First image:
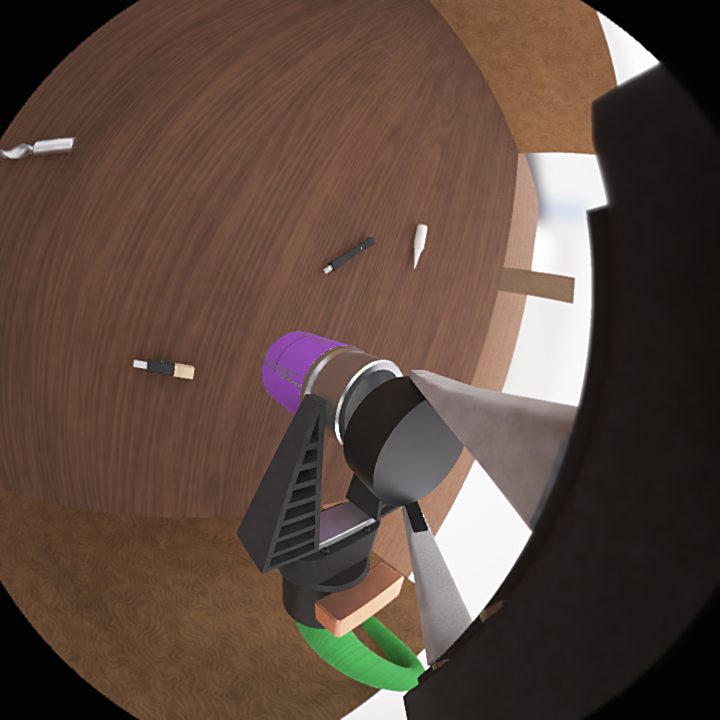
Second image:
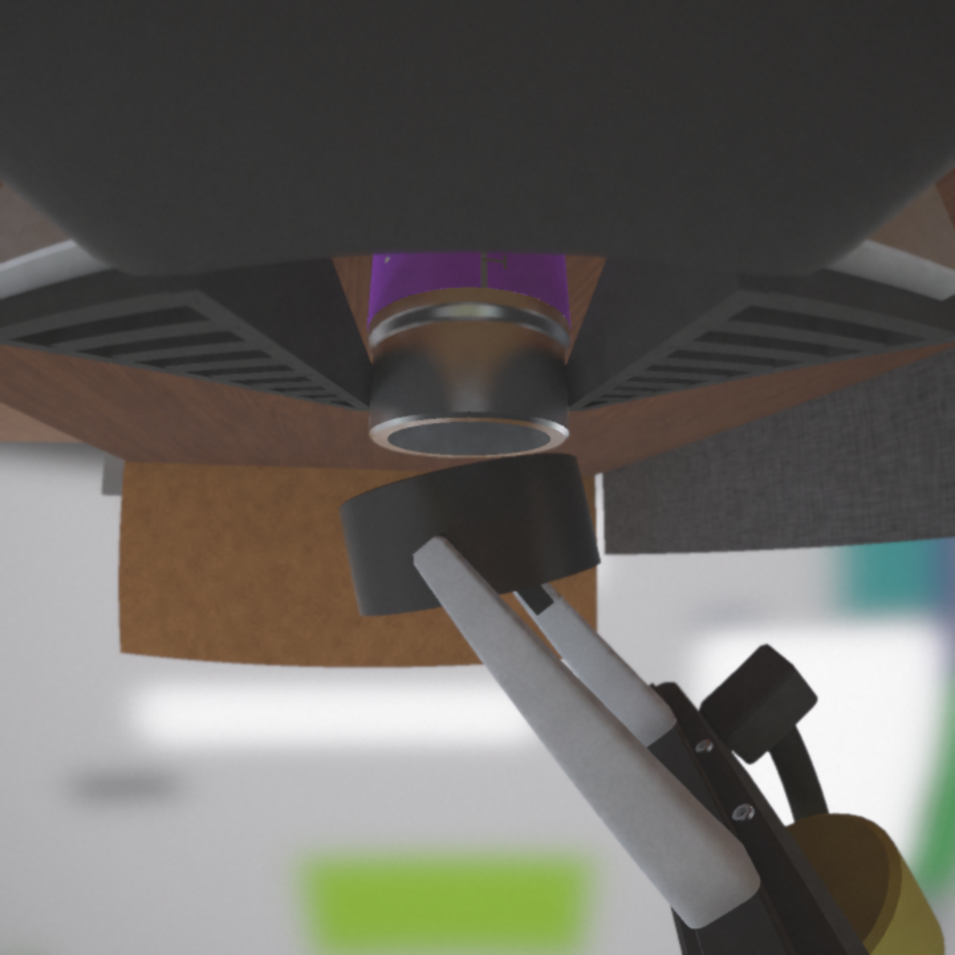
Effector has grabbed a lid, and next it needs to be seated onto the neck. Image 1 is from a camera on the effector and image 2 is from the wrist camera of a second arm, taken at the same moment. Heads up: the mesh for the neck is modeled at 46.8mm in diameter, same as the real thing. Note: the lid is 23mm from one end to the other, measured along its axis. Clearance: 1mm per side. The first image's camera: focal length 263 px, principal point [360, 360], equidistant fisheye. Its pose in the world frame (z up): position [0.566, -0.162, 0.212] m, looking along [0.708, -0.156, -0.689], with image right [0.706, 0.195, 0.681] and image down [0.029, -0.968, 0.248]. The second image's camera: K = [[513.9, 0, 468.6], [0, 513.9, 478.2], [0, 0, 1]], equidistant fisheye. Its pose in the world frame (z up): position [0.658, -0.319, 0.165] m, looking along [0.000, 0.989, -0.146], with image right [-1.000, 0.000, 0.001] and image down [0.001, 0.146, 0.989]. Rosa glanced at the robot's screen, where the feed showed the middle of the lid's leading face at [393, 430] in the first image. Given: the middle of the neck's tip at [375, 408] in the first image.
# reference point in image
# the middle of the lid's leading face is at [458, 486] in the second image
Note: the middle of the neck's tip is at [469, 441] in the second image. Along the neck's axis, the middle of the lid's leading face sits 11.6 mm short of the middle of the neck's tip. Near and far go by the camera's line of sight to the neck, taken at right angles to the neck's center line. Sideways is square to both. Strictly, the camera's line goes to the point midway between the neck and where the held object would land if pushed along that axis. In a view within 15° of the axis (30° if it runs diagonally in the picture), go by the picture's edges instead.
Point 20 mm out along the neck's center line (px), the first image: [409, 424]
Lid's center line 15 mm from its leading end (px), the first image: [415, 446]
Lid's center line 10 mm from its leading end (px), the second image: [468, 531]
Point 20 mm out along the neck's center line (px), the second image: [469, 526]
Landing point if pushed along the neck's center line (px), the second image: [458, 434]
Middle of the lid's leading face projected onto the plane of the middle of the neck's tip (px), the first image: [375, 421]
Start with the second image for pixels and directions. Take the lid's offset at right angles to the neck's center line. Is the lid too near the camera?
Yes
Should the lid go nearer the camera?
No
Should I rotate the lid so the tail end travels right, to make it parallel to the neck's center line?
No
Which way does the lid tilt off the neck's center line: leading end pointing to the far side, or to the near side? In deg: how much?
1° to the far side
